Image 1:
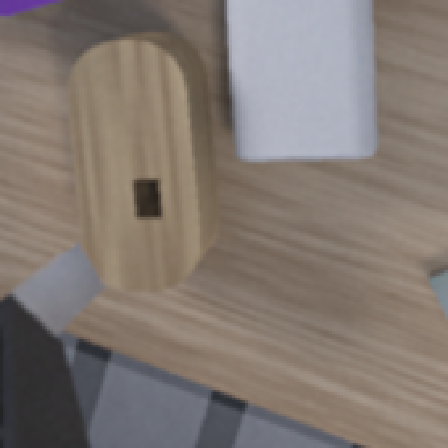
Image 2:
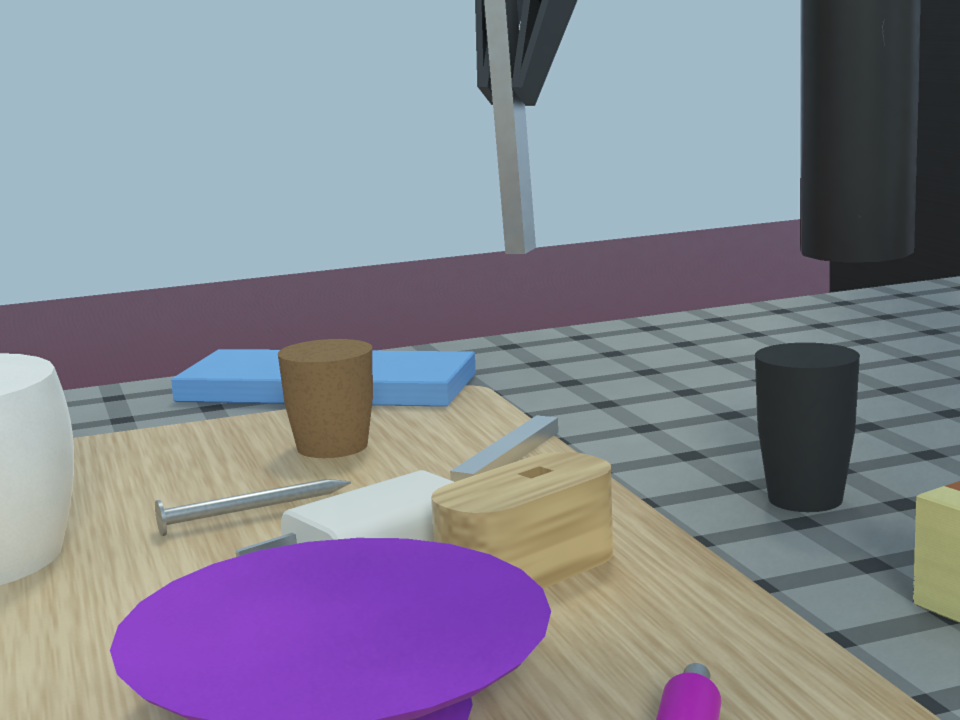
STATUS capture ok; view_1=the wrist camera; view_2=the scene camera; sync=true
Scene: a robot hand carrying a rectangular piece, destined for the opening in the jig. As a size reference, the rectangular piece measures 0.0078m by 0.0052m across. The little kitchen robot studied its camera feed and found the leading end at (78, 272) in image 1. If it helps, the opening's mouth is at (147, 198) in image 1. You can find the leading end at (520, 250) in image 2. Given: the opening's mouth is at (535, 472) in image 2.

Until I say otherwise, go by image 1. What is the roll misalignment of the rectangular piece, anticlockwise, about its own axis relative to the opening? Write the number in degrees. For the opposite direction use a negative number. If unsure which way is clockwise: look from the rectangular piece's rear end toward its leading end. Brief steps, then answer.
Across its leading end, its midline runs from (64, 251) to (91, 294)
Matched to the opening, that would run from (75, 247) to (80, 297)
So it's rolled about 27° anticlockwise
So: +27
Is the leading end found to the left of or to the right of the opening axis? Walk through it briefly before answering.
Leading end at (78, 272), opening at (147, 198)
Gap along the axis ≈ 56.7 mm
Pushed straight in, it lands at (158, 198)
Its miss has a component of 10.7 px to the right
Scale that way ≈ 4.93 px/mm
Offset = 10.7 / 4.93 = 2.2 mm
So: right
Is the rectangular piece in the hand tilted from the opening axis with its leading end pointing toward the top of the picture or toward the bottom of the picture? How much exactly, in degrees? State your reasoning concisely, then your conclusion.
Leading end at (78, 272)
20 mm back along its center line: (40, 306)
If it were straight, that would be at (37, 310)
The difference has a component of 4.5 px toward the top of the picture
At about 7.03 px/mm, that's 4.5 / 7.03 = 0.6 mm
Its rear end leans asin(0.6 / 20) = 2° that way, so its leading end points toward the bottom of the picture
So: 2° down
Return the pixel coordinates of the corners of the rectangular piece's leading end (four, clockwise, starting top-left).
(51, 259), (78, 242), (105, 286), (77, 302)
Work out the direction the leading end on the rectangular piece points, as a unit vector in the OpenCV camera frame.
[0.25, -0.12, 0.96]
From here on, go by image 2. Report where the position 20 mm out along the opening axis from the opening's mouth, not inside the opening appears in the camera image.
(532, 396)
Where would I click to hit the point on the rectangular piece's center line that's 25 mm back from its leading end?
(512, 148)
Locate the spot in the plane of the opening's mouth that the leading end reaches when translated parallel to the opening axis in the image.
(529, 470)
